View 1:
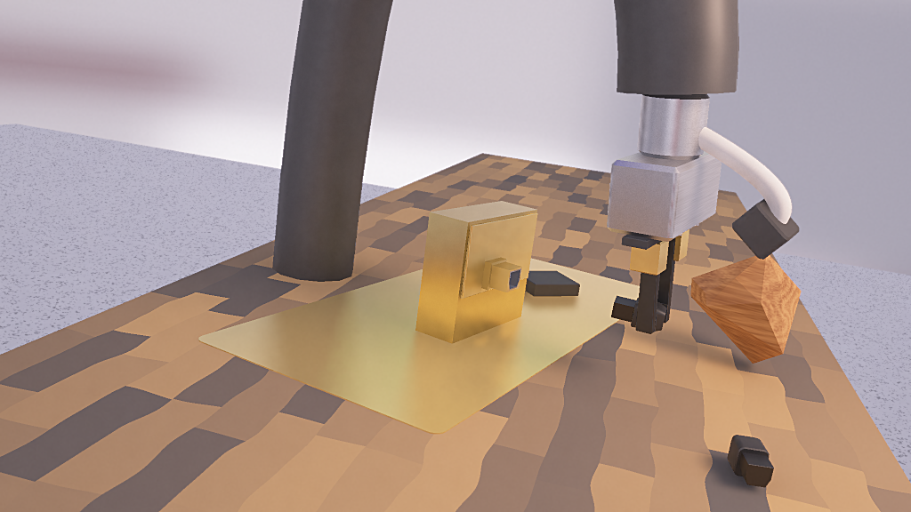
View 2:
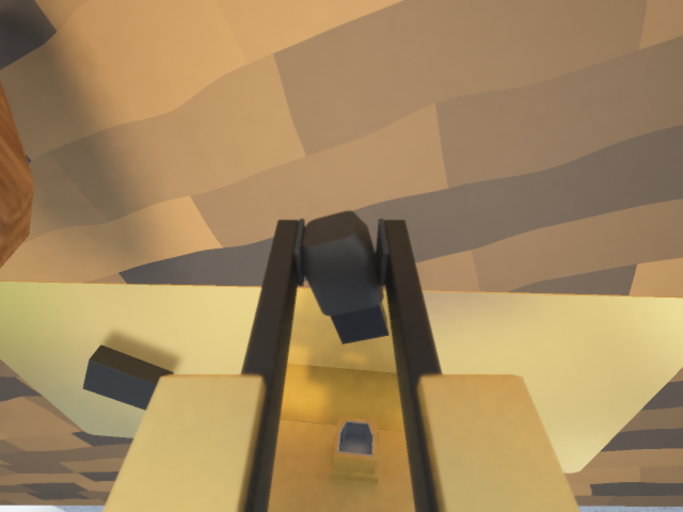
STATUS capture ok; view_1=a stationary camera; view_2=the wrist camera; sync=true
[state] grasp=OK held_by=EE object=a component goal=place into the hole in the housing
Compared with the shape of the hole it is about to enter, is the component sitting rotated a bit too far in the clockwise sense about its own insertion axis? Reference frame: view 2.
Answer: No
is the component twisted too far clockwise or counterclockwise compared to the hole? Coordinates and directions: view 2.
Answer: counterclockwise
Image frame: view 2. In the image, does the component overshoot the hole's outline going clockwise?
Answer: No.
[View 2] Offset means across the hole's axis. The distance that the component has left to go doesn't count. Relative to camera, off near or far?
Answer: Near
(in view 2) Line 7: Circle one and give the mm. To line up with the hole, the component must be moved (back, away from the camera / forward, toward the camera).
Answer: Back, away from the camera, 2 mm
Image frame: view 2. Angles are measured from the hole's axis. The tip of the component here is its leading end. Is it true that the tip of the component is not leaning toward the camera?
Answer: No
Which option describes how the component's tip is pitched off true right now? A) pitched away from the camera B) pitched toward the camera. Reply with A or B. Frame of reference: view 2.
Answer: B
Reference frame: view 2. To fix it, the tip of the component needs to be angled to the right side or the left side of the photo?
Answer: It needs to be angled to the left side.
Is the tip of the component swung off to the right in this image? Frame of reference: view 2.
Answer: Yes.
